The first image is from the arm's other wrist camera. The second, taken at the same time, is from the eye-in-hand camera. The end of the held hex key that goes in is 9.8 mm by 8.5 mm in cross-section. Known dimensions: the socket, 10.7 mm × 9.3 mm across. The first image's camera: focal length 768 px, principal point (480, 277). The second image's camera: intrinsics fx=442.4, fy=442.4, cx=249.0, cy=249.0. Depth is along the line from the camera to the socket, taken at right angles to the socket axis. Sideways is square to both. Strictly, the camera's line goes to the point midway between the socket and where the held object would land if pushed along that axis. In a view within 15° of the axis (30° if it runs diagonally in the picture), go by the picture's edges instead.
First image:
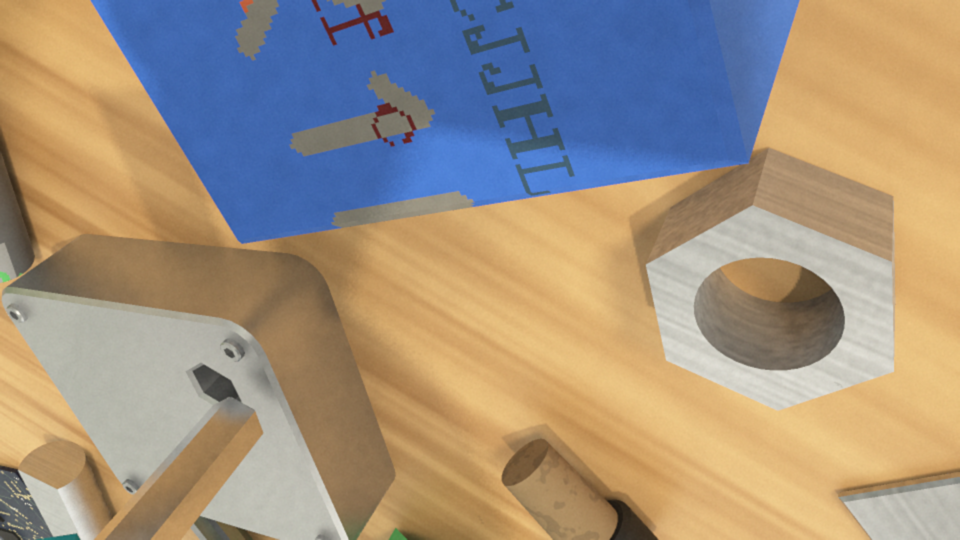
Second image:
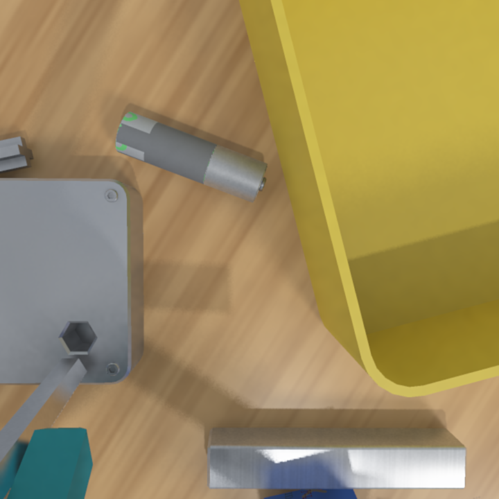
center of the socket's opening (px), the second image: (77, 337)
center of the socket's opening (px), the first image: (214, 388)
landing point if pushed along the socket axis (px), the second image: (76, 366)
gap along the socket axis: 4.3 mm
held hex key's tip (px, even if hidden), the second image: (71, 370)

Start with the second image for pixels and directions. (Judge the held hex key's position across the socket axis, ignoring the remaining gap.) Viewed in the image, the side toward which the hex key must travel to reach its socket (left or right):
Right

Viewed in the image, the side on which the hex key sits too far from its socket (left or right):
Left

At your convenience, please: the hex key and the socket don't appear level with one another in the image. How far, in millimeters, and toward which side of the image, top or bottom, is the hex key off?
Toward the bottom, 9.2 mm

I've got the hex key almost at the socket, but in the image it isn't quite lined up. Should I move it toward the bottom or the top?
top
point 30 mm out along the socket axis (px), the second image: (34, 366)

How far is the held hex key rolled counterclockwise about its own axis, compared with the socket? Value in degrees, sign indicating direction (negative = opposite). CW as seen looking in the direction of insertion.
-1
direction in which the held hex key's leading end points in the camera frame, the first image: [0.31, -0.53, 0.79]
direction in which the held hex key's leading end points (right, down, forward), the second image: [-0.09, -0.14, 0.99]
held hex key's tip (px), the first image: (240, 416)
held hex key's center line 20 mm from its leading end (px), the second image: (48, 401)

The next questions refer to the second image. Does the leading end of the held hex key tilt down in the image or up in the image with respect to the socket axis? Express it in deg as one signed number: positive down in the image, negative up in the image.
-6

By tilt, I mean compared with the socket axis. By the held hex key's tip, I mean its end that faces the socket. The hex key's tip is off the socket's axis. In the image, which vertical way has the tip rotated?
Up
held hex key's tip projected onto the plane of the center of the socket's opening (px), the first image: (255, 399)
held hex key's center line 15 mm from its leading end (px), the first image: (185, 482)
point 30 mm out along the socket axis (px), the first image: (85, 525)

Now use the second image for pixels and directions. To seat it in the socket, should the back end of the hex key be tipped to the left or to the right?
left

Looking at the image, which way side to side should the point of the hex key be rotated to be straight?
Right
